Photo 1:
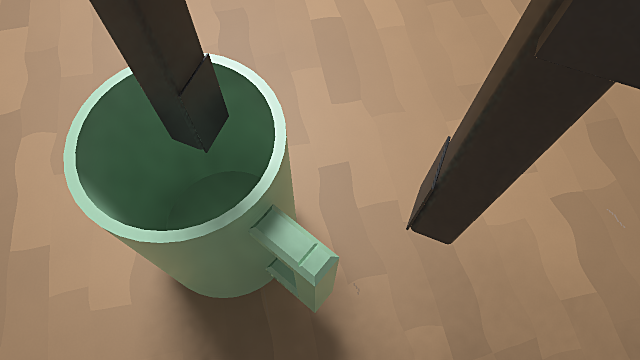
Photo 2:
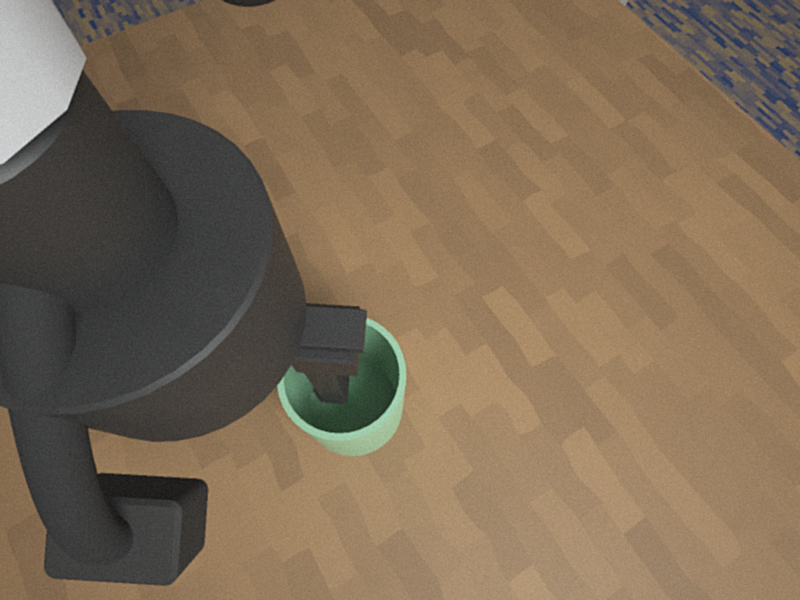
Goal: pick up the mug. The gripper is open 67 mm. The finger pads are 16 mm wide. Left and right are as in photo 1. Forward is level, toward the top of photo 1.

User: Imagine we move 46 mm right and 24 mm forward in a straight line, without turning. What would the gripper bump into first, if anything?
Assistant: The mug
